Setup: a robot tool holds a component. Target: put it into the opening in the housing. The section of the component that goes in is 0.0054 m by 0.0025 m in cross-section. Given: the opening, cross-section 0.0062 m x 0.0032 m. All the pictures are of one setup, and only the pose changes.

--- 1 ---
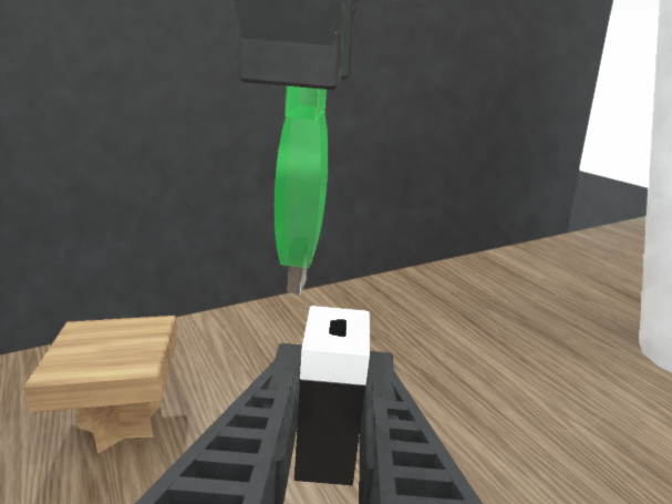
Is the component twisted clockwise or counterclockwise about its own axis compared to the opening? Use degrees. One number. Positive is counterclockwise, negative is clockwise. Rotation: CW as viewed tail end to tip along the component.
-3.3
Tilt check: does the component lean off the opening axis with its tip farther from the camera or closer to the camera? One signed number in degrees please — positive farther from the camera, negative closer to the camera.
1.2
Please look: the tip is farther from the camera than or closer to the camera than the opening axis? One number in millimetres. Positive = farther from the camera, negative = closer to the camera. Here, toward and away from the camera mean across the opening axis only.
1

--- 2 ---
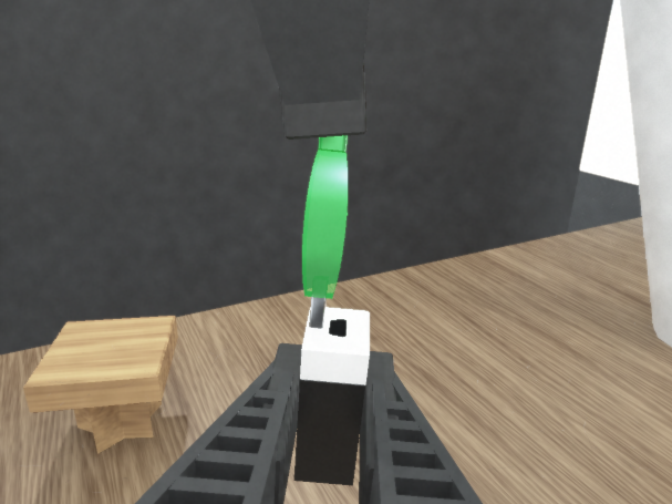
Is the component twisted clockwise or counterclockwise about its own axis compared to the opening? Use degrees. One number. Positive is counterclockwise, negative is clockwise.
0.0
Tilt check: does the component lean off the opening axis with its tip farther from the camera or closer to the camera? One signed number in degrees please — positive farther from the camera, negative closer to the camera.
-19.2
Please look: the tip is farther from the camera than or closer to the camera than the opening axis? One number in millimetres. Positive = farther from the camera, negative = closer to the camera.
-1

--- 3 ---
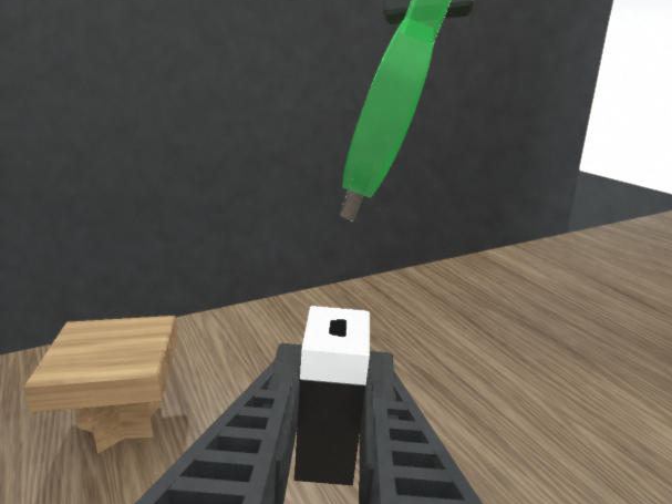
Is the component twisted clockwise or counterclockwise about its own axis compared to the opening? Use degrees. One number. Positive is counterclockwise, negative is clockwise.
-4.3
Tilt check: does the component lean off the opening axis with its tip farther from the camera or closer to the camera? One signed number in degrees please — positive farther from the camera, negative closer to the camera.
12.4
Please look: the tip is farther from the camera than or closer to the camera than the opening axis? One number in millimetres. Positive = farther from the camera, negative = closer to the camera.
2
